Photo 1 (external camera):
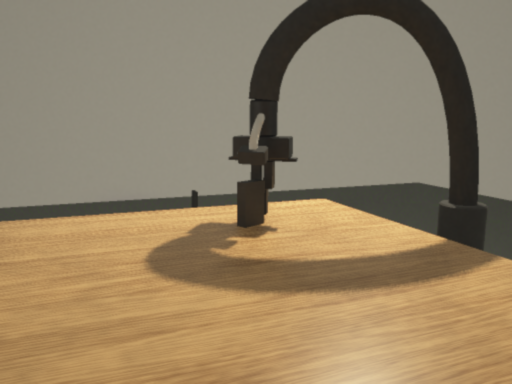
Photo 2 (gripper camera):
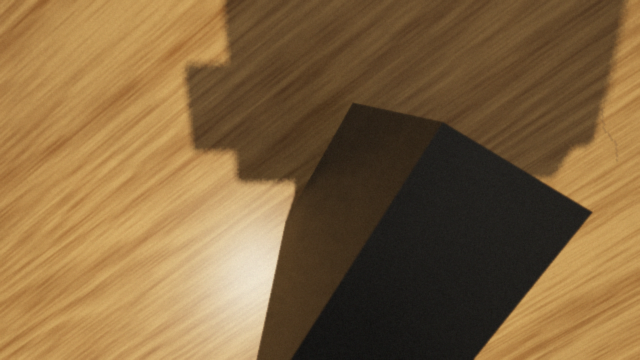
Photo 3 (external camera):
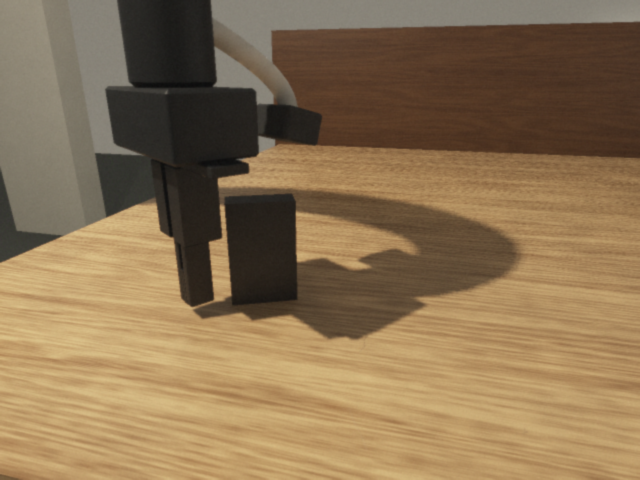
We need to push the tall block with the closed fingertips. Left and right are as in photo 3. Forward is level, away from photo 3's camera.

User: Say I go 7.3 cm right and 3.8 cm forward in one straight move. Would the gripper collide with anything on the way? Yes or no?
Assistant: Yes
